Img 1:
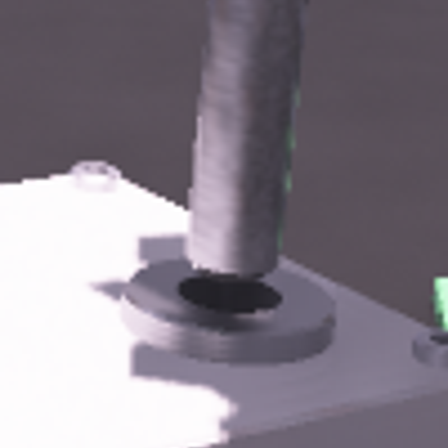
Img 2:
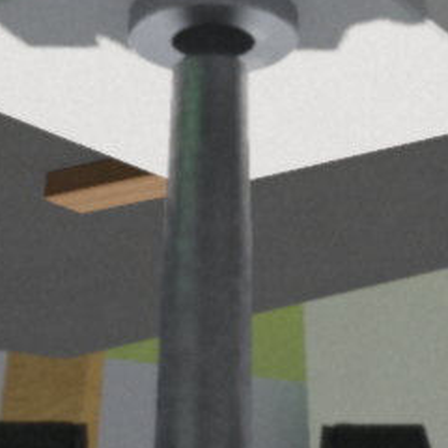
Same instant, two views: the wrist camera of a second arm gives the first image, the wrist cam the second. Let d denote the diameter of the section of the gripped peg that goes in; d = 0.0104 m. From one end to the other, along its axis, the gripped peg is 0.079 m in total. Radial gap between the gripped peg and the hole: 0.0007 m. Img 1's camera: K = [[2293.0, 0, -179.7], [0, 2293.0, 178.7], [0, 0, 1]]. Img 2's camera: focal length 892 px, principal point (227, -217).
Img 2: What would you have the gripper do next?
It's lined up and straight, so slide it straight in.
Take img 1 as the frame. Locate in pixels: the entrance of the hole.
(229, 293)
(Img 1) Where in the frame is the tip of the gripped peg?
(231, 271)
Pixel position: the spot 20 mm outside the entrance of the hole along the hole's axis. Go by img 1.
(246, 121)
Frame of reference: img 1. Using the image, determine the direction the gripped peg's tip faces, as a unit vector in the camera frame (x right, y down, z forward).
[-0.04, 0.95, 0.31]
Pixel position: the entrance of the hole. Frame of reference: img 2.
(213, 42)
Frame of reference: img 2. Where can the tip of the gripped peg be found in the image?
(210, 59)
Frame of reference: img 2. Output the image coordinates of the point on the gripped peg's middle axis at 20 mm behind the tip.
(207, 218)
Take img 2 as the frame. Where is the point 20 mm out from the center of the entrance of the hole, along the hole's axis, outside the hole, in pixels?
(210, 196)
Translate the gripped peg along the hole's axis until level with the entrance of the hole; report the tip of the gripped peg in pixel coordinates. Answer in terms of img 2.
(210, 42)
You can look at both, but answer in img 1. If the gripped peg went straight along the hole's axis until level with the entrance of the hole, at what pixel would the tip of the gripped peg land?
(228, 292)
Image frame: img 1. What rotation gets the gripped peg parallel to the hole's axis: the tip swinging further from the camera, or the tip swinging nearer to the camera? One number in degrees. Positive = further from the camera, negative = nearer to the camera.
0
